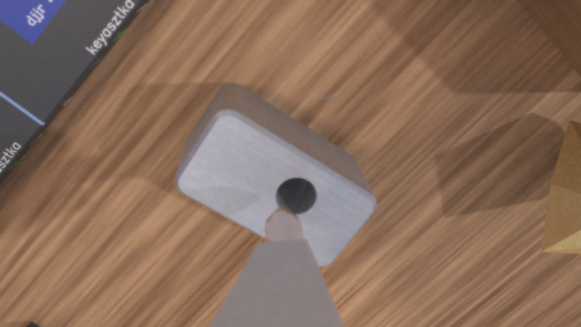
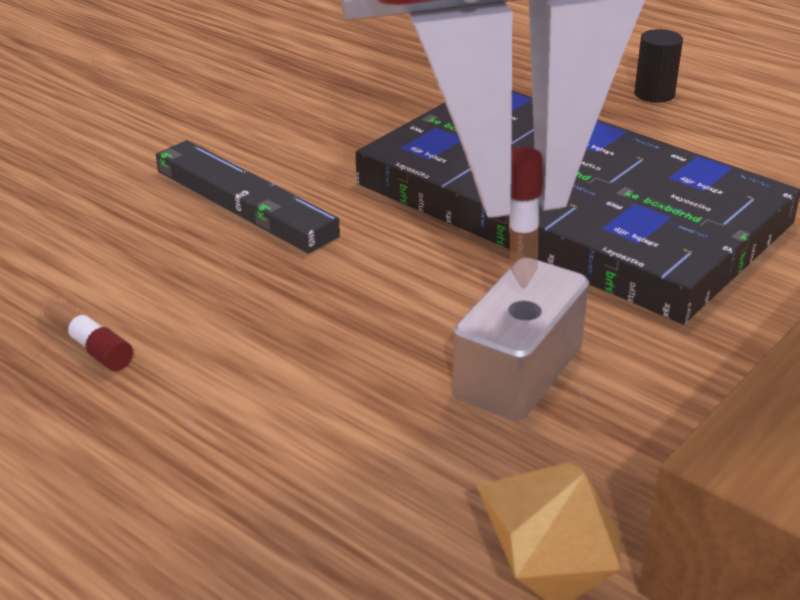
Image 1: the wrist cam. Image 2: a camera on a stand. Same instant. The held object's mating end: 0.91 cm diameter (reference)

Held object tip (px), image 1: [281, 209]
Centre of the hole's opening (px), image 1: [296, 196]
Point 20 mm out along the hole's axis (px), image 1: [302, 234]
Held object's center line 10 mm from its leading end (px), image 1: [283, 231]
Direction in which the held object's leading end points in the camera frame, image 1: [-0.07, -0.44, 0.89]
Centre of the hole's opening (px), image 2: [524, 310]
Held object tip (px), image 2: [523, 286]
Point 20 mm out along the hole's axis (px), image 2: [528, 260]
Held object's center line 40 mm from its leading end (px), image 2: [524, 182]
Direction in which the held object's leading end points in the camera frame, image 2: [0.06, 0.81, 0.59]
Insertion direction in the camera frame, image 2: [0.01, 0.81, 0.58]
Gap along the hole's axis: 6.7 mm
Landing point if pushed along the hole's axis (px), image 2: [522, 302]
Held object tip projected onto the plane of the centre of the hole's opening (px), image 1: [279, 197]

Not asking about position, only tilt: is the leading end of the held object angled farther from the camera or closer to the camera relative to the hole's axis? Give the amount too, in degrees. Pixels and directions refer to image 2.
Farther, 1 degree
